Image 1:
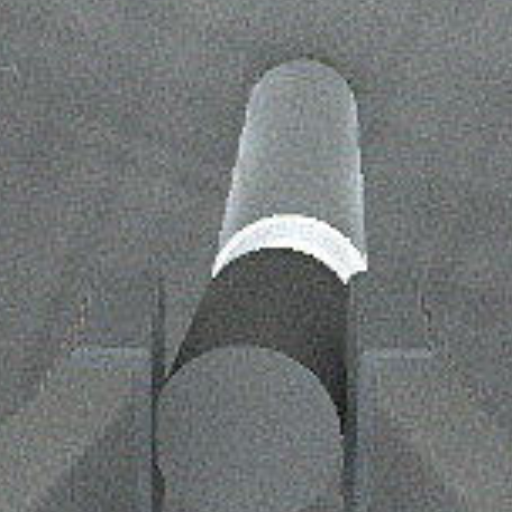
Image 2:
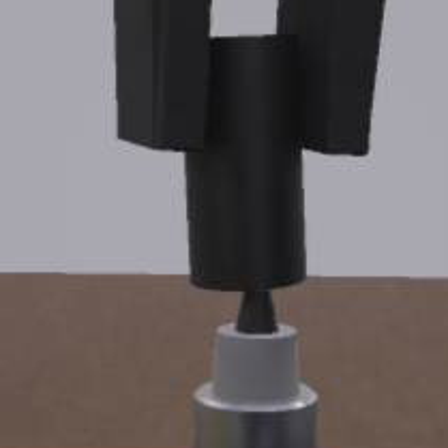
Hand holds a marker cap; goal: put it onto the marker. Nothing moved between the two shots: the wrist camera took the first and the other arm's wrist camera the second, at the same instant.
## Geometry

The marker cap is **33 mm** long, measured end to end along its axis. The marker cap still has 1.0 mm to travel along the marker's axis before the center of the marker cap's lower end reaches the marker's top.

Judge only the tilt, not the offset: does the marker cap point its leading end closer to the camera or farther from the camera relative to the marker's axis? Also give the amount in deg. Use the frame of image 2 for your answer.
0 deg

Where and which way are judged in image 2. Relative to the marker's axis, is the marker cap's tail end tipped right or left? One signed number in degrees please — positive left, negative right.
3

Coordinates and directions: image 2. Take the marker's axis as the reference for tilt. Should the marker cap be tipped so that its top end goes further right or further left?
right

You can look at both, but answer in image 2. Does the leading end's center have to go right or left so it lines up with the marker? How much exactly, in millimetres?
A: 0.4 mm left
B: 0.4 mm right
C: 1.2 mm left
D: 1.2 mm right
D

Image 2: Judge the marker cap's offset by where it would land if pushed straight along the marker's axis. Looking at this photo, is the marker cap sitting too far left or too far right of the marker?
It's sitting too far left.
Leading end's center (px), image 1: [278, 323]
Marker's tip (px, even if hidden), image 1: [286, 332]
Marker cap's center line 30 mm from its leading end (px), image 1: [248, 426]
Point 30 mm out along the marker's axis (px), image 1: [278, 440]
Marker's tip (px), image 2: [257, 289]
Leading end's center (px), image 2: [248, 280]
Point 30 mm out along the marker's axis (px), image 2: [261, 62]
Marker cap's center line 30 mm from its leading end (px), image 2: [239, 55]
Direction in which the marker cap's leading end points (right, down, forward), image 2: [0.04, 0.99, 0.12]
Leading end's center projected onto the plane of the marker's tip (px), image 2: [248, 287]
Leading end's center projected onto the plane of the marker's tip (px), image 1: [278, 320]
